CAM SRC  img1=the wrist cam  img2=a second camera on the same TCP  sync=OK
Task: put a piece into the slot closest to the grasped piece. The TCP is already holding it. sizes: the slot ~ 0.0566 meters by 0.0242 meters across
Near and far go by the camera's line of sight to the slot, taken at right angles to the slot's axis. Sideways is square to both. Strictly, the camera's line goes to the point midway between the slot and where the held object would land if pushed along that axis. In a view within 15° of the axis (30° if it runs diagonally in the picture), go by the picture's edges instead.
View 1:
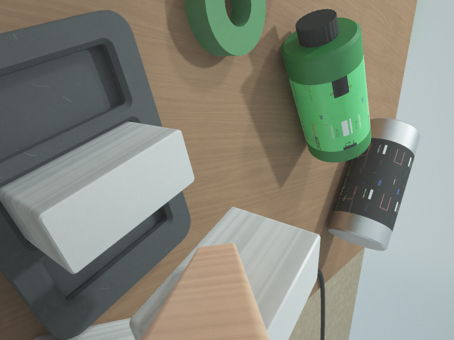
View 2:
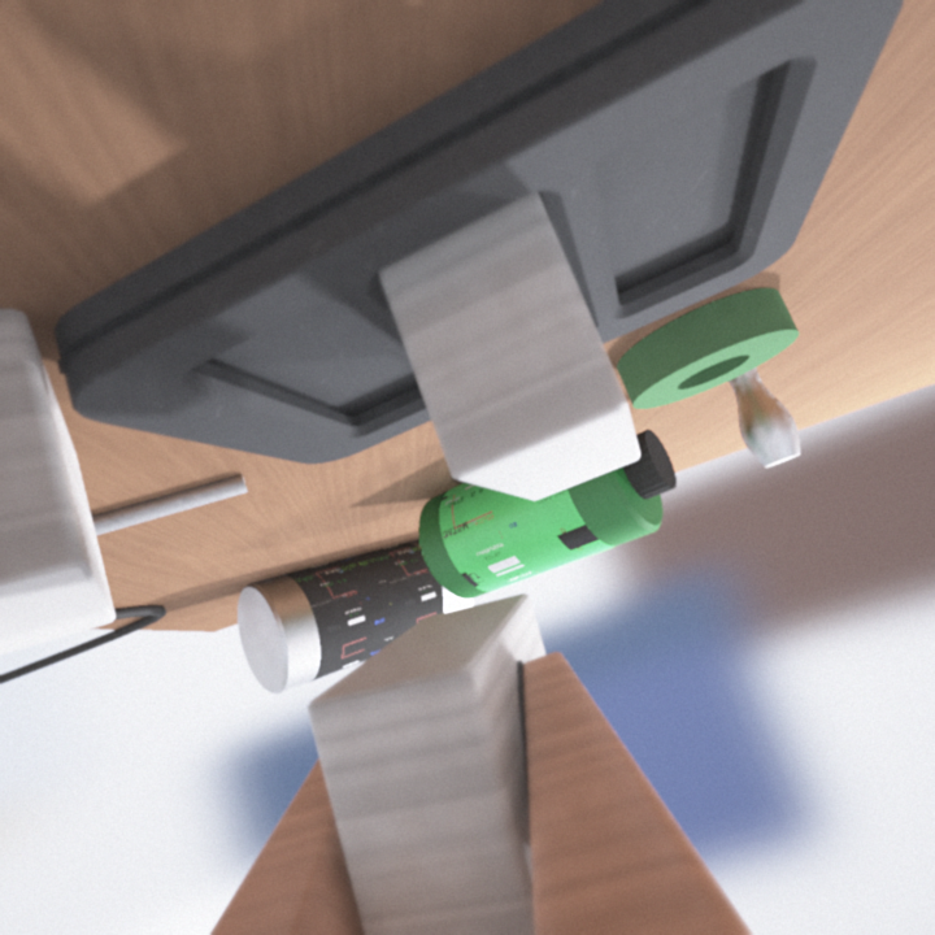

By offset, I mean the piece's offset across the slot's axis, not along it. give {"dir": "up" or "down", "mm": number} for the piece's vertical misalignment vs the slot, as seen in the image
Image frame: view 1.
{"dir": "up", "mm": 1}

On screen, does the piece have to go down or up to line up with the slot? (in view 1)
Down

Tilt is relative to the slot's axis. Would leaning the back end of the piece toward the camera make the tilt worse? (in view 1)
No

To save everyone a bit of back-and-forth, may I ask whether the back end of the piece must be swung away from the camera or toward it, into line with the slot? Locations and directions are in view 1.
Toward

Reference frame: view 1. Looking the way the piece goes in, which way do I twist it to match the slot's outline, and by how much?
Counterclockwise, 1.8°

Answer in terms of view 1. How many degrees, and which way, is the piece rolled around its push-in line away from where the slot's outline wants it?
1.8° clockwise.

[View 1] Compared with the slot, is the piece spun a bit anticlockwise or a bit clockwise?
clockwise

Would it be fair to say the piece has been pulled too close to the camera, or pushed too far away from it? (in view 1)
pulled
